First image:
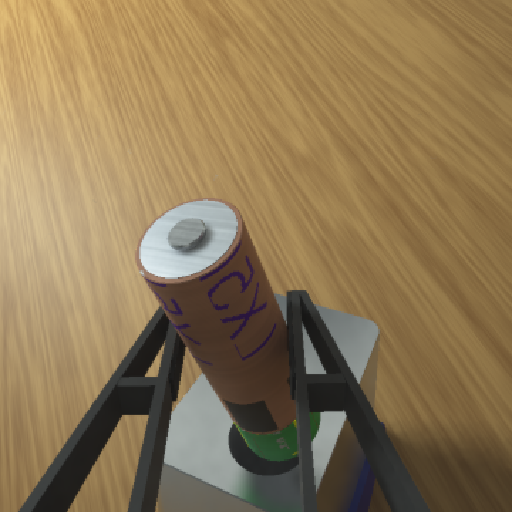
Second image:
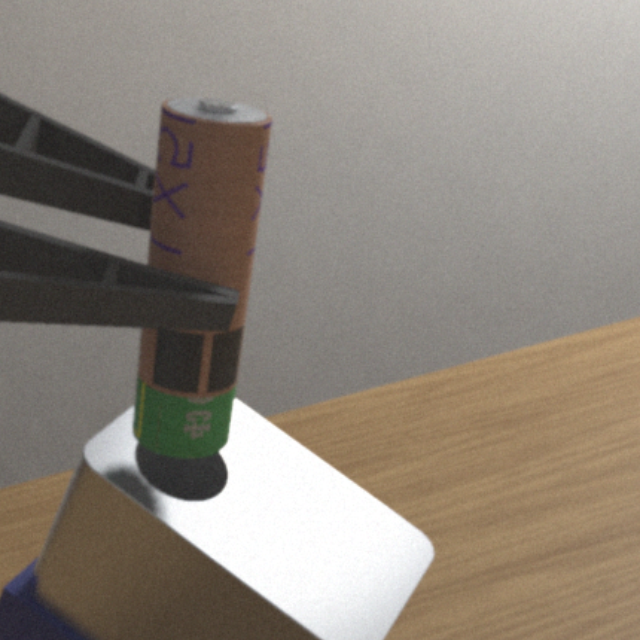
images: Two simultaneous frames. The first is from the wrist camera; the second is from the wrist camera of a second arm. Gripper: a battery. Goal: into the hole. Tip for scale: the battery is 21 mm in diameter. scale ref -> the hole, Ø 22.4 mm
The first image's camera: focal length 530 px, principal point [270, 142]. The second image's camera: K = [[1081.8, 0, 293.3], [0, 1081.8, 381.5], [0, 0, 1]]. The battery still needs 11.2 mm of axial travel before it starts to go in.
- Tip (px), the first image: [281, 418]
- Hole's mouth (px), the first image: [269, 437]
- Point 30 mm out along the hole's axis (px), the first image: [267, 350]
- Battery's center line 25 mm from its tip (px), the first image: [255, 366]
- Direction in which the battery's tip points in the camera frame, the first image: [0.26, 0.78, 0.57]
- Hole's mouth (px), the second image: [182, 463]
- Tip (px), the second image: [181, 434]
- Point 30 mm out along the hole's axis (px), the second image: [229, 369]
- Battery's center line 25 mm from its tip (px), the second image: [192, 328]
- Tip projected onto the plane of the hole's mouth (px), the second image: [164, 468]
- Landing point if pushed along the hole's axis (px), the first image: [281, 449]
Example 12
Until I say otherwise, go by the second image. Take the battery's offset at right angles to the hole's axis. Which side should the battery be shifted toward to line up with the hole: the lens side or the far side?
the far side
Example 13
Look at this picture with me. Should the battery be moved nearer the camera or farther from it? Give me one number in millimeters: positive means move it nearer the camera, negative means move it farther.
-4.0 mm
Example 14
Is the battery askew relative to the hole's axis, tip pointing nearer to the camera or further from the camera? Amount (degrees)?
11.8 deg nearer
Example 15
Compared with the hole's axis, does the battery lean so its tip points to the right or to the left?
Right
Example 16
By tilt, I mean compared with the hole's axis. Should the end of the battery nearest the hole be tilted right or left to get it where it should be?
left
